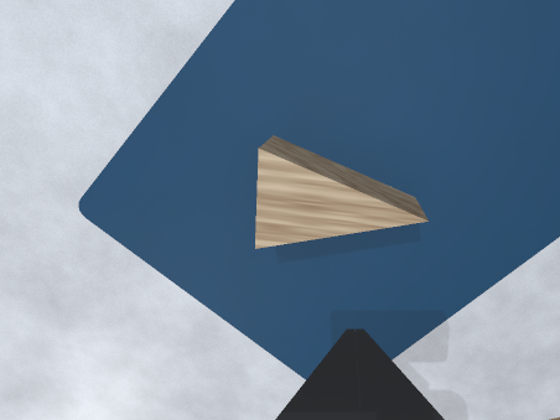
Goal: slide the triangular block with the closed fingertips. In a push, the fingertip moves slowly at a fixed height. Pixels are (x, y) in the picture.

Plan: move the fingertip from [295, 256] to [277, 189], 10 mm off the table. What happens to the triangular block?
It slides, and turns clockwise by about 40° (seen from above).
